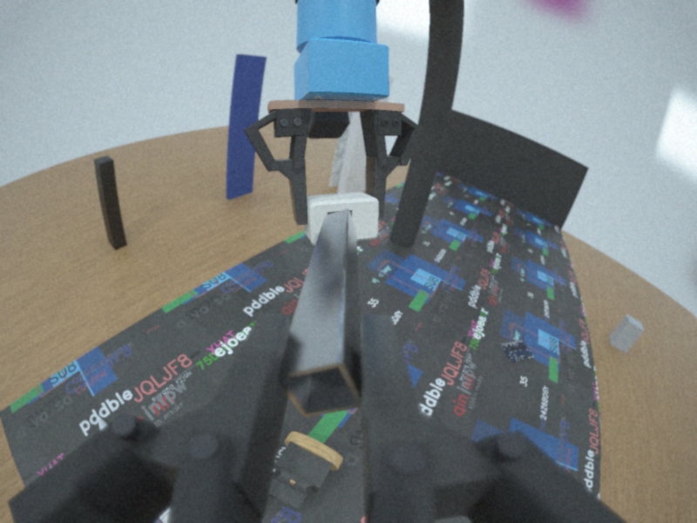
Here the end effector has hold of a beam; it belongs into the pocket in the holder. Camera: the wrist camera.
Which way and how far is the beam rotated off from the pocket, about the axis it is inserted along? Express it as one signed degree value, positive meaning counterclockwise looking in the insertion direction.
+19°
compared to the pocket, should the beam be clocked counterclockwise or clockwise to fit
clockwise
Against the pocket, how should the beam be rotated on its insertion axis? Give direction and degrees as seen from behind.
Clockwise 19°
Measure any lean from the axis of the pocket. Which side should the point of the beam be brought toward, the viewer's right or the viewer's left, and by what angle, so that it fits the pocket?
The viewer's left, 19°
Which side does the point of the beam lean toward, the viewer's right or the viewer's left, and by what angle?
The viewer's right, 19°
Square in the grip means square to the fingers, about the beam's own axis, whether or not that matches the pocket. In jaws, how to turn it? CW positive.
+19°
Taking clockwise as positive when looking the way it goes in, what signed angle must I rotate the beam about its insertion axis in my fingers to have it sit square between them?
19°
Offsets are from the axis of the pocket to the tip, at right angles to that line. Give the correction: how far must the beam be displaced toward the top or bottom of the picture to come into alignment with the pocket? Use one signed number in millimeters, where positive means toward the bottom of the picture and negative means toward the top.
+4.7 mm
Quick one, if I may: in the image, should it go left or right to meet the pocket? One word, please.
right
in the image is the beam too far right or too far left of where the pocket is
too far left
